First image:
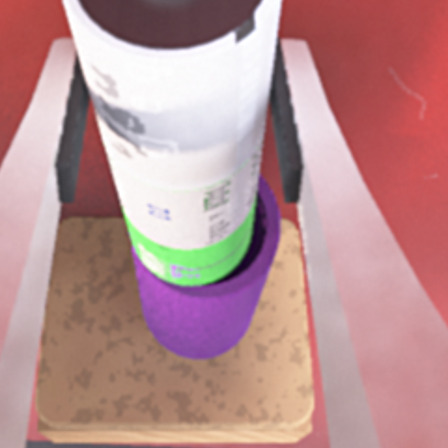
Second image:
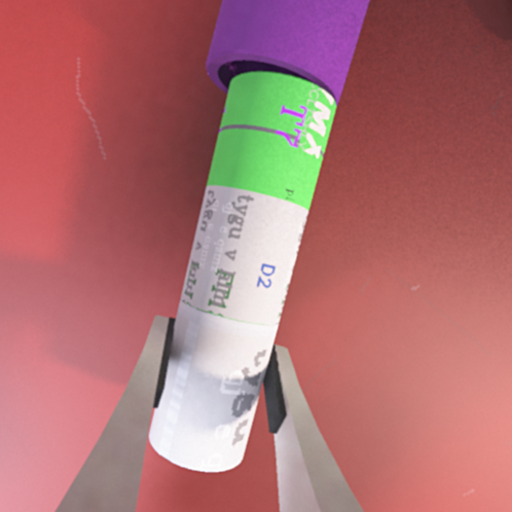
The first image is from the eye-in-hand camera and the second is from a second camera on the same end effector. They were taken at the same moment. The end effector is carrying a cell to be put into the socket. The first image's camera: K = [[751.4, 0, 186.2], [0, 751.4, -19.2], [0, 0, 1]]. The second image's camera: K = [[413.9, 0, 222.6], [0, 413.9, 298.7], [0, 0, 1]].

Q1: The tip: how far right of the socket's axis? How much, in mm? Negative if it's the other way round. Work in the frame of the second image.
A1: 2.3

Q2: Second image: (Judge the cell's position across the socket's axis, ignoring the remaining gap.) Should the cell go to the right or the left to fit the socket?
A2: It should go to the left.

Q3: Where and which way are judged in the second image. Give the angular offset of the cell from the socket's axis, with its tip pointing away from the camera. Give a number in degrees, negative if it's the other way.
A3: -1

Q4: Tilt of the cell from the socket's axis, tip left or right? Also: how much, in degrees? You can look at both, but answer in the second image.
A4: 2° left

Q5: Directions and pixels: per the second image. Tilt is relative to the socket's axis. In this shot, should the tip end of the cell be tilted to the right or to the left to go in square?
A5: It should be tilted to the right.
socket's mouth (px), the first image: (205, 220)
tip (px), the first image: (190, 222)
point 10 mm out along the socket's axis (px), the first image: (207, 197)
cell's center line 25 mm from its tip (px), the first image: (185, 157)
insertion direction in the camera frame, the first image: [-0.01, 0.58, 0.81]
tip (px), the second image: (283, 95)
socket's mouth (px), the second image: (270, 89)
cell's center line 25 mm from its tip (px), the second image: (247, 239)
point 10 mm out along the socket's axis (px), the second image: (254, 147)
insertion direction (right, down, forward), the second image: [0.27, -0.95, -0.13]
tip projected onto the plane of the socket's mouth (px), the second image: (283, 92)
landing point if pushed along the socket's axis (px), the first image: (190, 223)

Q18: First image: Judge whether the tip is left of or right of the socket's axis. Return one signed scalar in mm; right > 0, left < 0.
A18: -2.2

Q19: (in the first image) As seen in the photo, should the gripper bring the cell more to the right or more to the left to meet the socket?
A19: It should bring it more to the right.
